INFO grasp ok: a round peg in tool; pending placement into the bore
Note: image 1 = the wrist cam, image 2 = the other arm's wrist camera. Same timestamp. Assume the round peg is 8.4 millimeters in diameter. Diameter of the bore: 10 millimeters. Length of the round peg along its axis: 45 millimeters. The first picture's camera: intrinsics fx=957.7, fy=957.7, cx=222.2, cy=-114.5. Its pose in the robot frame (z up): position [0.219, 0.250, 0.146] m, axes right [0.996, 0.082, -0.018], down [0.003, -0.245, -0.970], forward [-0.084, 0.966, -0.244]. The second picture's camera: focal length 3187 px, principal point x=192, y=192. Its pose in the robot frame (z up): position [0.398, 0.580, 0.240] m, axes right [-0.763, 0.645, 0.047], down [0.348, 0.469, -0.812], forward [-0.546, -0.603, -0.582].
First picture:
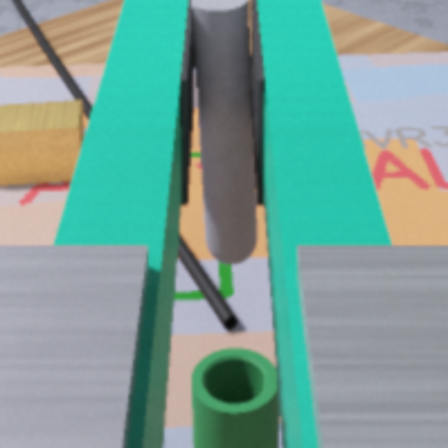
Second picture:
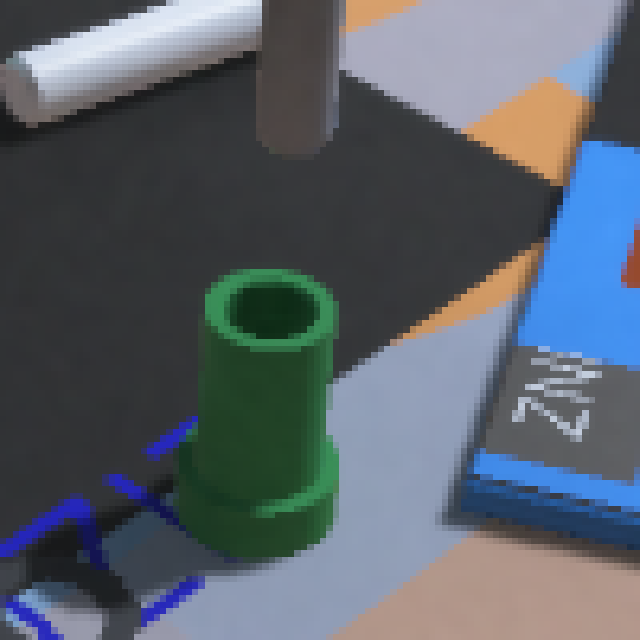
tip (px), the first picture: x=232, y=258
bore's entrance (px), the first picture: x=234, y=378
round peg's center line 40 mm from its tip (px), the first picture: x=221, y=29
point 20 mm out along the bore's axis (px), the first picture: x=232, y=273
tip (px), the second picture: x=292, y=151
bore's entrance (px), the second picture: x=270, y=308
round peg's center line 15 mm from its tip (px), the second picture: x=302, y=27
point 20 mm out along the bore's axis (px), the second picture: x=281, y=157
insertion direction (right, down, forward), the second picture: [-0.05, 0.81, 0.58]
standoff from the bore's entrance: 21.6 mm
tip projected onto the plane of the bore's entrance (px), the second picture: x=279, y=314
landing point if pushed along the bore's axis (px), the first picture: x=234, y=372

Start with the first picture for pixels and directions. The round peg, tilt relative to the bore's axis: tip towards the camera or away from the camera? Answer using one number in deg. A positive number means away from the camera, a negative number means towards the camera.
1

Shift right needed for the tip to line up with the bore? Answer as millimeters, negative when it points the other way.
0.0

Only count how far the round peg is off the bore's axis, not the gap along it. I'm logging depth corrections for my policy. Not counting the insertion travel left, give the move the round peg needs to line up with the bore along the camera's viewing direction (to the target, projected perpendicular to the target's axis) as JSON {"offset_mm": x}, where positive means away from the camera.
{"offset_mm": -1.4}

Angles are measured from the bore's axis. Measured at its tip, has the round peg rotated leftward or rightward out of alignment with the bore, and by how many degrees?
Rightward, 2°
